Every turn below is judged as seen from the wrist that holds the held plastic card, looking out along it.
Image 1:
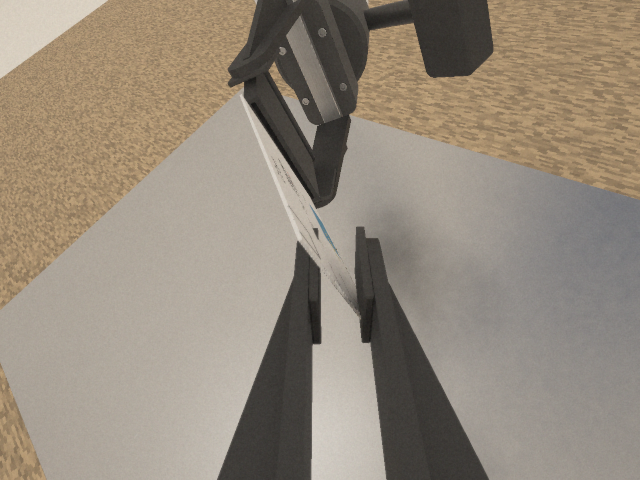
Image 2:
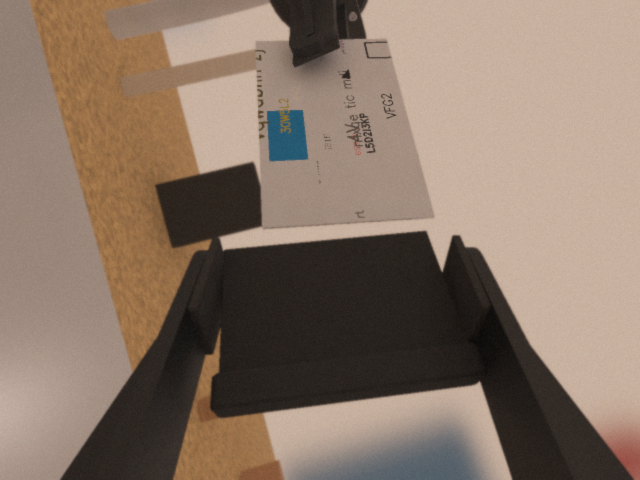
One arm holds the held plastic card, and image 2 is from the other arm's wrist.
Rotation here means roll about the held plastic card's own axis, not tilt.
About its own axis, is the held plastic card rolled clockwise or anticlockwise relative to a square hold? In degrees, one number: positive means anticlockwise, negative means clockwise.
+24.5
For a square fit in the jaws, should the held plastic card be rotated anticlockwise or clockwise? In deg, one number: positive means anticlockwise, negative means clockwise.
-24.5
